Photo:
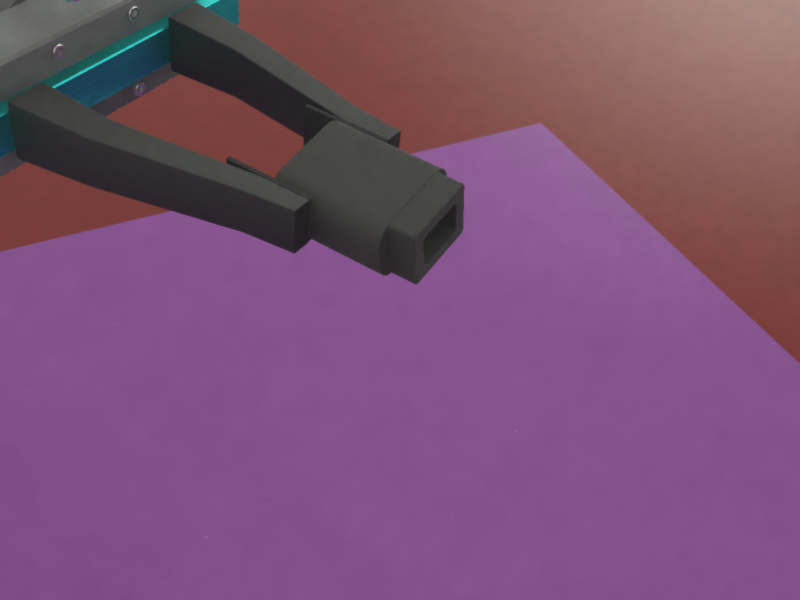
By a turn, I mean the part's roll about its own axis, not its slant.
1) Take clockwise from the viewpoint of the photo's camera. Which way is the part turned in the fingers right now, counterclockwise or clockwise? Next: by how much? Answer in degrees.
10.9° counterclockwise
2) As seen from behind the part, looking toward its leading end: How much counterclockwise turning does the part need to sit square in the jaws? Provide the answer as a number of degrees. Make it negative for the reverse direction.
10.9
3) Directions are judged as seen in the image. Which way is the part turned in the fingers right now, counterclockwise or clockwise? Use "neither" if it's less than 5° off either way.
Counterclockwise
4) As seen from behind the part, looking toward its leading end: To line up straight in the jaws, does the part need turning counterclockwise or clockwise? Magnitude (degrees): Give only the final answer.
10.9° counterclockwise
